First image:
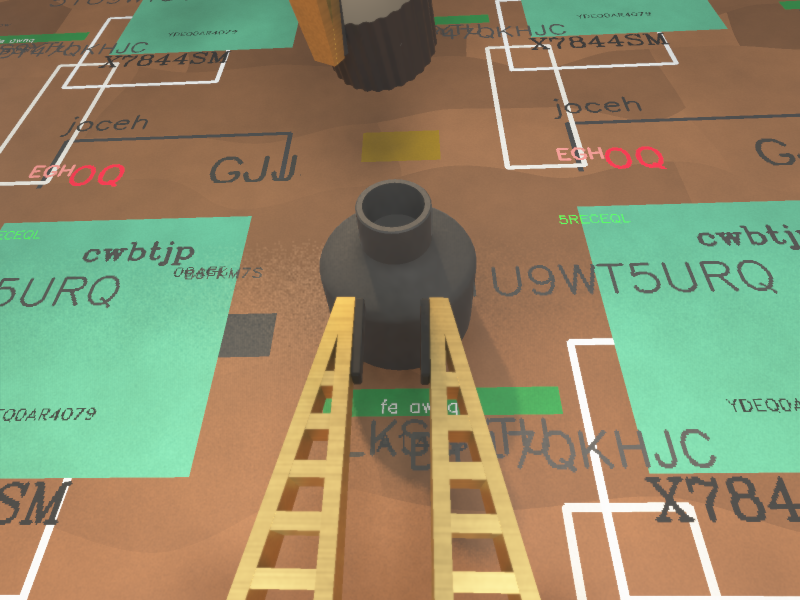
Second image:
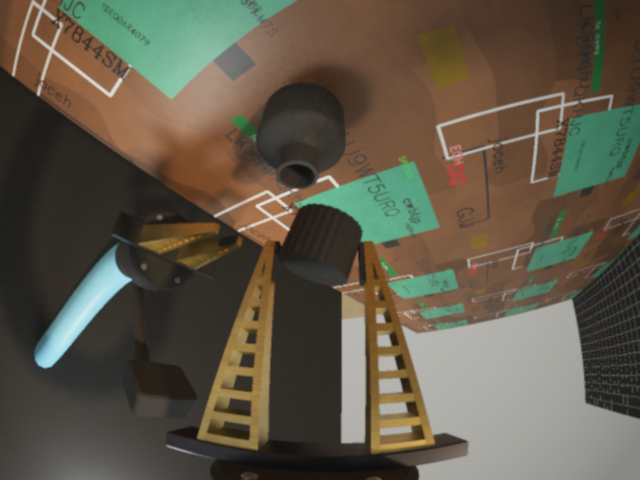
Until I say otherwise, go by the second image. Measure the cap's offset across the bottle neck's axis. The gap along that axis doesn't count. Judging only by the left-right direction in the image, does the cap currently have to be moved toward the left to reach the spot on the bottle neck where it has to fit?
Yes
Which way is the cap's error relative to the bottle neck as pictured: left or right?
Right
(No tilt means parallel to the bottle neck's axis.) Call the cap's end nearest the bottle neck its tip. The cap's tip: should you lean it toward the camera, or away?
away
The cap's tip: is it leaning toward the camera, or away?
toward
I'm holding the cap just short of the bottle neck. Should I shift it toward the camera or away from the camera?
I should shift it away from the camera.
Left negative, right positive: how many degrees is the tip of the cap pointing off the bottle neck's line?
18.3°
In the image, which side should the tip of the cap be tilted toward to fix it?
Left
